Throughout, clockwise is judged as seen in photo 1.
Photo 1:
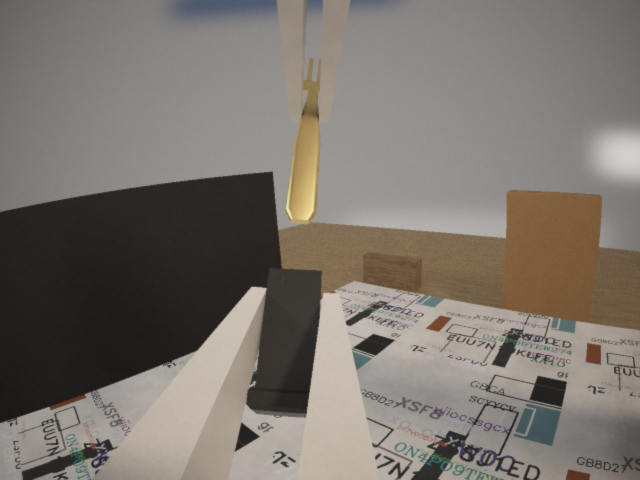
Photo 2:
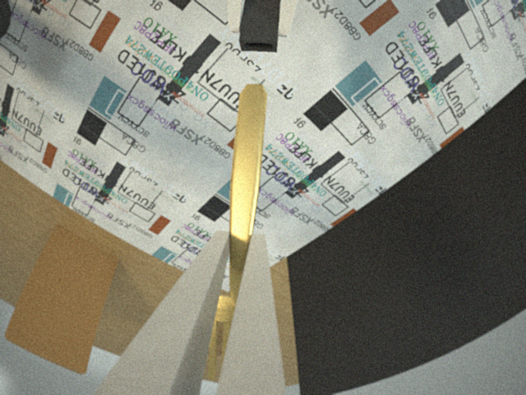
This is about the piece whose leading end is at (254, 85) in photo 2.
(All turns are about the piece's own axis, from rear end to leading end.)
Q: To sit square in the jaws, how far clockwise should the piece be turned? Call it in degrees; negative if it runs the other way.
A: -7
